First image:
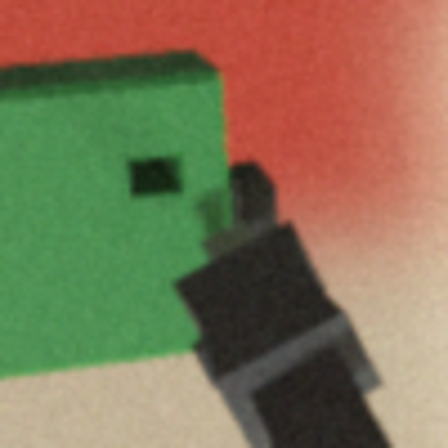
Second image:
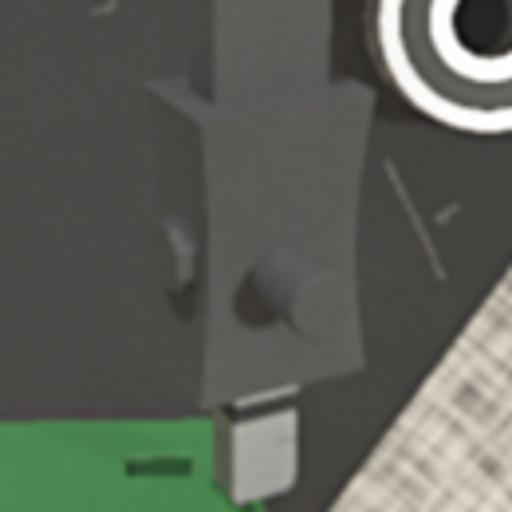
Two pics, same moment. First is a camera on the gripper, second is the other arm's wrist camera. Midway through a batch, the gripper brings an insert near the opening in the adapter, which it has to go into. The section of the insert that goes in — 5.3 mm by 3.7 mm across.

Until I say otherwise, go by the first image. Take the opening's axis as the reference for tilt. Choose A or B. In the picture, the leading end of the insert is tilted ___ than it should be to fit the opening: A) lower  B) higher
B

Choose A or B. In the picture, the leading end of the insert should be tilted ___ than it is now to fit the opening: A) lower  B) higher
A

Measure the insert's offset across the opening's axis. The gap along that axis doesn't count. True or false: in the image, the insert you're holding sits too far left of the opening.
False

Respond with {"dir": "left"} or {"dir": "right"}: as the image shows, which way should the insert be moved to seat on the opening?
{"dir": "left"}

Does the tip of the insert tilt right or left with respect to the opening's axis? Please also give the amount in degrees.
0 degrees

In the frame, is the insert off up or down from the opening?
down

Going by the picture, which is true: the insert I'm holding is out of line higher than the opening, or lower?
lower

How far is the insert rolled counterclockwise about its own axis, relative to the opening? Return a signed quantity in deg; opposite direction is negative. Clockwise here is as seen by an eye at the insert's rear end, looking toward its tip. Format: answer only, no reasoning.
24

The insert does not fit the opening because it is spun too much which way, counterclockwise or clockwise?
counterclockwise
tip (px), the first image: [227, 241]
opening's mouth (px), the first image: [156, 175]
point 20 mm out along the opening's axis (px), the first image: [192, 220]
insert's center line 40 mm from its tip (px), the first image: [317, 417]
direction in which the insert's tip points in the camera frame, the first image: [-0.32, -0.35, 0.88]
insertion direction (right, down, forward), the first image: [-0.33, -0.20, 0.92]
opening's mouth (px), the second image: [160, 464]
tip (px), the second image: [252, 486]
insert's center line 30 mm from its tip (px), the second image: [258, 134]
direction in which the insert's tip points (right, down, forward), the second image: [0.02, 0.93, 0.37]
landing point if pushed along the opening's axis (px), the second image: [252, 503]
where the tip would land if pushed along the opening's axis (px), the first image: [224, 238]

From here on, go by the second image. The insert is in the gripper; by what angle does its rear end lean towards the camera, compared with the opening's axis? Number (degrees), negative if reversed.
9

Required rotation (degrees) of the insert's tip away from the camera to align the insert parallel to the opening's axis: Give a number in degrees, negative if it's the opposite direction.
-9
